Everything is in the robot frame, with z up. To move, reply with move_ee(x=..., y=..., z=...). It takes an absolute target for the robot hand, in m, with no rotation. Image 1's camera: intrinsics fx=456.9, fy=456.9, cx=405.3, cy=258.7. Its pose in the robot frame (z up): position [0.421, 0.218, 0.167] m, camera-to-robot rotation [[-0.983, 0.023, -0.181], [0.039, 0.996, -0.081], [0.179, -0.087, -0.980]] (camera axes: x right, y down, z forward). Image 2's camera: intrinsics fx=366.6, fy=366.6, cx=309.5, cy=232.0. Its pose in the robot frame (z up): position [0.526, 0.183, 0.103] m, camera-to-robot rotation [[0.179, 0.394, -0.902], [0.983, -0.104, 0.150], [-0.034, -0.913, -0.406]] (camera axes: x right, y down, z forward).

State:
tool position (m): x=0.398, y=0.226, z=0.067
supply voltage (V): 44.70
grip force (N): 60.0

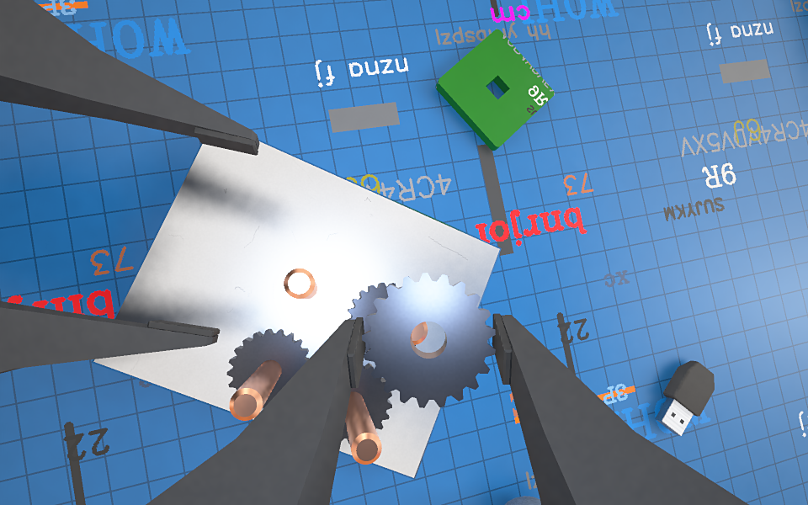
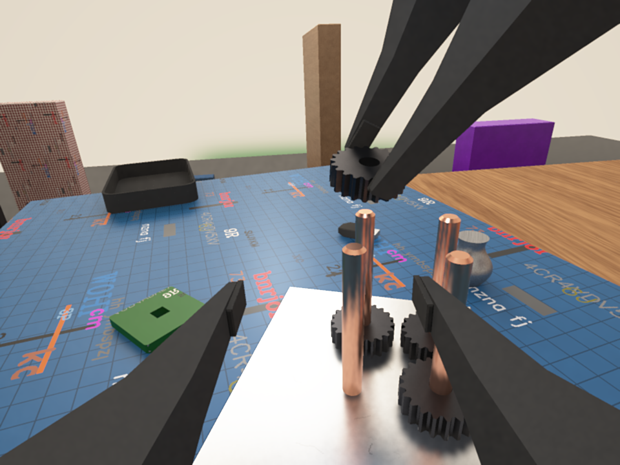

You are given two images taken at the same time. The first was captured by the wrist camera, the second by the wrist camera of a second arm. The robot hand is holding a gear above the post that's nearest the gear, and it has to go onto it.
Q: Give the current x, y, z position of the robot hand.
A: x=0.398, y=0.226, z=0.067
